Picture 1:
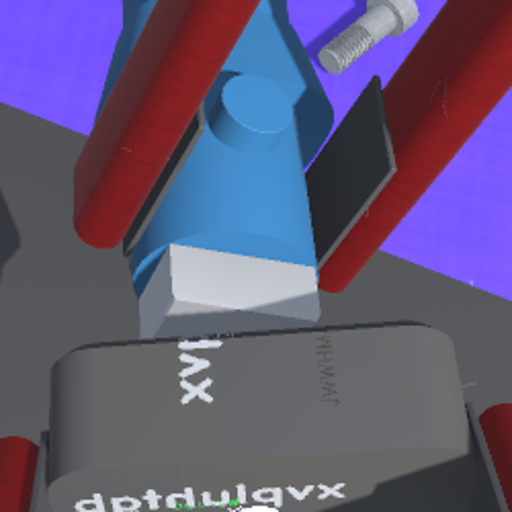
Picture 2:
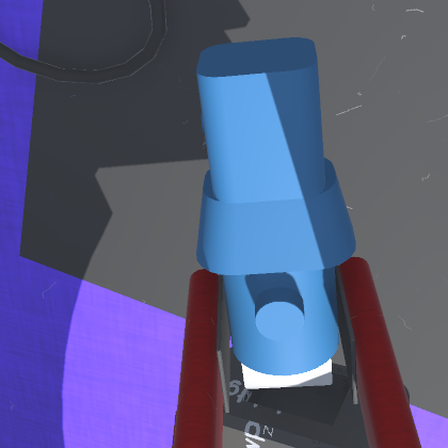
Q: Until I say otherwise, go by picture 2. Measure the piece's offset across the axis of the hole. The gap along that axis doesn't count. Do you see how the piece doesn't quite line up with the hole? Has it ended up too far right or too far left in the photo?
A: It's ended up too far left.
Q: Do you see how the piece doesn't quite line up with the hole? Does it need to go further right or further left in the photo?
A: It needs to go further right.
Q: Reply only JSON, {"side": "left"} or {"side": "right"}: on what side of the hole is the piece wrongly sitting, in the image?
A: {"side": "left"}
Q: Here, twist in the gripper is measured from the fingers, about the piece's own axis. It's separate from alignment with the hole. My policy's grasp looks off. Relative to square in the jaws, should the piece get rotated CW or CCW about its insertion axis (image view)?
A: CCW
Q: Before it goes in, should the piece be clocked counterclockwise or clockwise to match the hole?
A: clockwise
